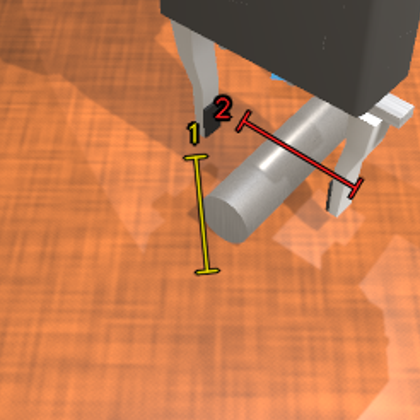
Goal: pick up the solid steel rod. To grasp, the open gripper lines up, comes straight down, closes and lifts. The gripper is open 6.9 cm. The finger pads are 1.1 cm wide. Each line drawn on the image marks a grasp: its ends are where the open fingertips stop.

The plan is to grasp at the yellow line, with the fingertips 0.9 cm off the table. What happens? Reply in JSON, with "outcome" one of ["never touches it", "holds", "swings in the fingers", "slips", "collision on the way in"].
{"outcome": "slips"}
